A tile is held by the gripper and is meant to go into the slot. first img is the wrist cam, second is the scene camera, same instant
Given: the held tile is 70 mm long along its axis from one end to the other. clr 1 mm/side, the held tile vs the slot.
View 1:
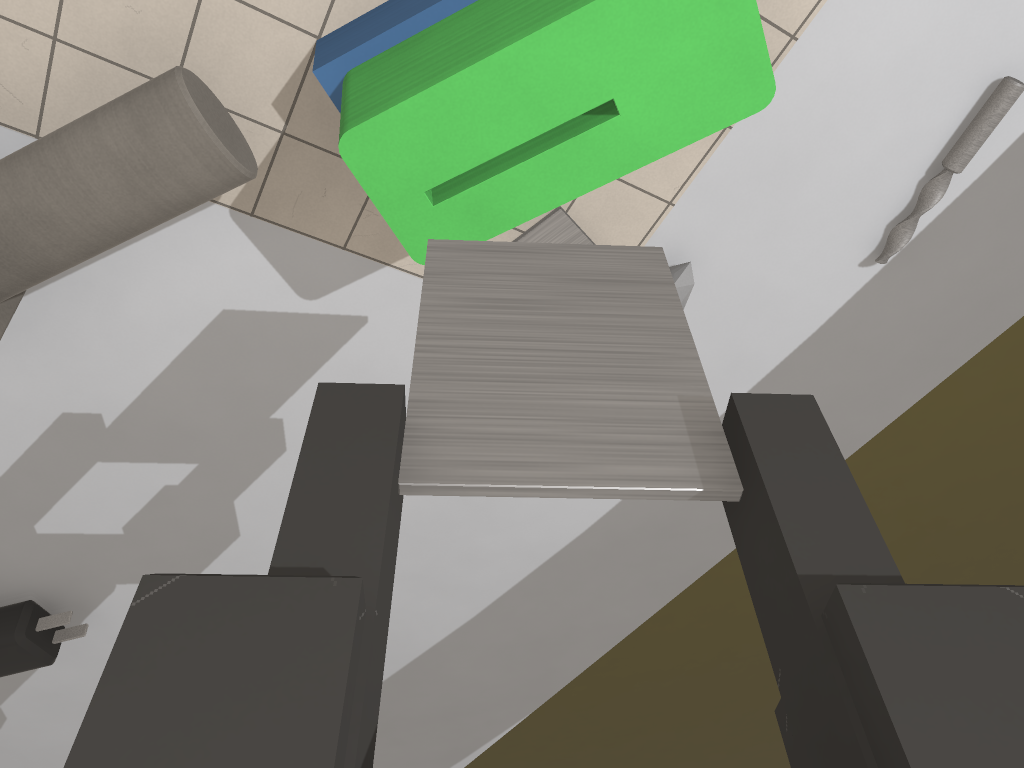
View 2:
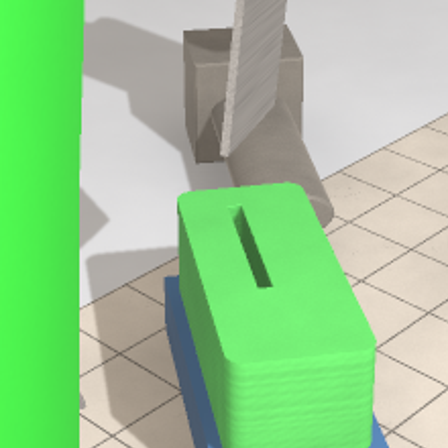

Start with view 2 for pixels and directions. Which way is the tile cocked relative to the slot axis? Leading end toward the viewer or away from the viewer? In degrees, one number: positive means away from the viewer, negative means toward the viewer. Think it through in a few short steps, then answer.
Leading end at x=248, y=129
30 mm back along its center line: x=259, y=34
If it were straight, that would be at x=248, y=36
The difference has a component of 3.1 px away from the viewer
At about 1.28 px/mm, that's 3.1 / 1.28 = 2.4 mm
Its back end leans asin(2.4 / 30) = 5° that way, so its leading end points toward the viewer
Answer: -5
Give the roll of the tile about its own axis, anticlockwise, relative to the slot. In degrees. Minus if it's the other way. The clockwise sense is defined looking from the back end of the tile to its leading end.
-28
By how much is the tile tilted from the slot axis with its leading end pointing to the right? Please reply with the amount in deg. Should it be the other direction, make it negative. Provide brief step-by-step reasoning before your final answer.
Leading end at x=248, y=129
30 mm back along its center line: x=259, y=34
If it were straight, that would be at x=248, y=36
The difference has a component of 10.4 px to the right
At about 3.42 px/mm, that's 10.4 / 3.42 = 3.0 mm
Its back end leans asin(3.0 / 30) = 6° that way, so its leading end points to the left
Answer: -6
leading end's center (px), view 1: x=545, y=247
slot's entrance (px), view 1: x=520, y=154
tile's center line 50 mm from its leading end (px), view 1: x=562, y=403
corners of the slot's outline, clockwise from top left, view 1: x=424, y=192, x=613, y=99, x=619, y=115, x=433, y=206
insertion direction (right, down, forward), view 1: [-0.12, -0.68, 0.72]
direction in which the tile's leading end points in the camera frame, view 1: [-0.02, -0.63, 0.78]
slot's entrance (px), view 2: x=249, y=244
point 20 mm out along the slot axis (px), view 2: x=249, y=188
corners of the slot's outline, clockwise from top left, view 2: x=227, y=206, x=241, y=205, x=272, y=286, x=258, y=288
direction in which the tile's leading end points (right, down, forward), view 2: [-0.09, 0.93, 0.36]
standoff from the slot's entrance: 40.3 mm
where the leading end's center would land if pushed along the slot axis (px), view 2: x=248, y=244
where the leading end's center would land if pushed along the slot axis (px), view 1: x=520, y=155
